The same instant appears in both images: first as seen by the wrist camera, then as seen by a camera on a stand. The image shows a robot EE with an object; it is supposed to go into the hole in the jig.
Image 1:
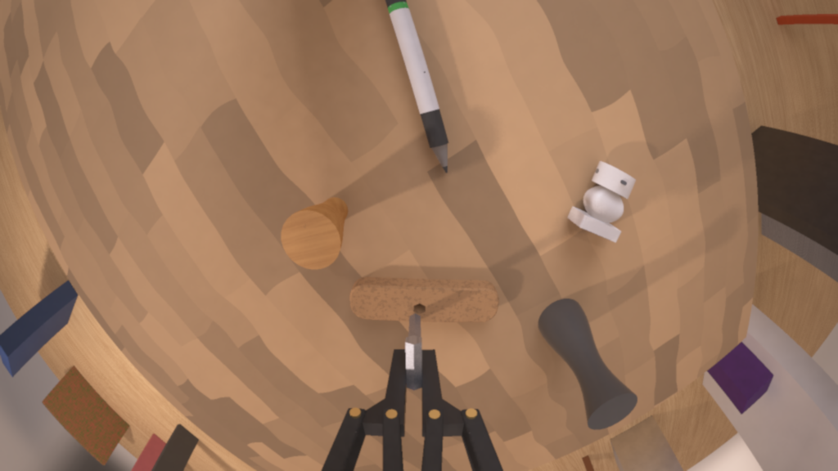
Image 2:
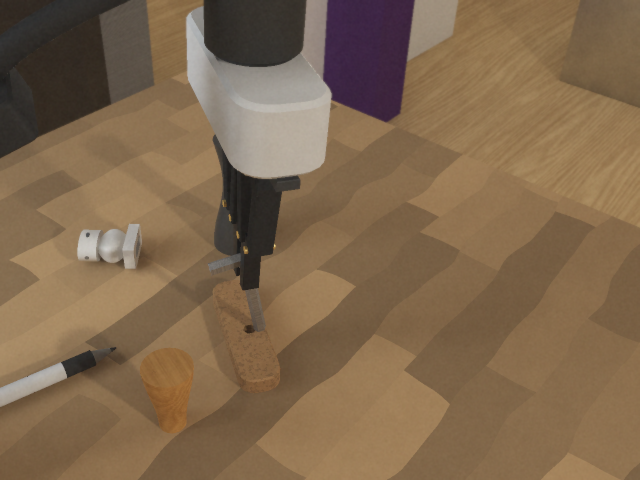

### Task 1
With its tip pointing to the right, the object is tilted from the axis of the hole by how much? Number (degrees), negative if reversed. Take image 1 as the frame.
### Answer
0
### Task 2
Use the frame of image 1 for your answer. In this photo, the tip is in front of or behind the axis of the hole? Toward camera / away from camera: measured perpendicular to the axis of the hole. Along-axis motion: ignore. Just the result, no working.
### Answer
behind
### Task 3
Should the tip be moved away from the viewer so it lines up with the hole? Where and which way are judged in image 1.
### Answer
no
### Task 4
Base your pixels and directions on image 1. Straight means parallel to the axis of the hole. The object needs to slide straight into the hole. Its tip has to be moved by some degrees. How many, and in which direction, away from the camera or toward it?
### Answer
9 degrees, toward the camera.
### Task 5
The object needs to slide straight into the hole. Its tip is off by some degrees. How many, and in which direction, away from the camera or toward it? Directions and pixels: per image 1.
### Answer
9 degrees, away from the camera.
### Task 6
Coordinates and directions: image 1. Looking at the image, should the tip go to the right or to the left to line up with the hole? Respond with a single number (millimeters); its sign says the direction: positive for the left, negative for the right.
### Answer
-2.8
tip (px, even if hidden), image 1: [415, 318]
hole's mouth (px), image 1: [419, 308]
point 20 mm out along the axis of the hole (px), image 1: [419, 327]
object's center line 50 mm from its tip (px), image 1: [414, 362]
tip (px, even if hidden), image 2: [260, 328]
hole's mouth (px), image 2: [249, 329]
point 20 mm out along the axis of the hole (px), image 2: [249, 307]
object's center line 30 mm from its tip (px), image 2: [253, 296]
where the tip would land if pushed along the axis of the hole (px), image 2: [260, 329]
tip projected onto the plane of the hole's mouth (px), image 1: [415, 316]
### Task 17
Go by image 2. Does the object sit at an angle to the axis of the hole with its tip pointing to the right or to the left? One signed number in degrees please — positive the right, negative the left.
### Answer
9
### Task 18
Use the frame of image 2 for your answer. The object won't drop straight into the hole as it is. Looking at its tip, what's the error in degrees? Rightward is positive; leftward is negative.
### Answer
+9°
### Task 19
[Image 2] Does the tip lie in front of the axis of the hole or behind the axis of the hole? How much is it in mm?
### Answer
in front, 0.9 mm
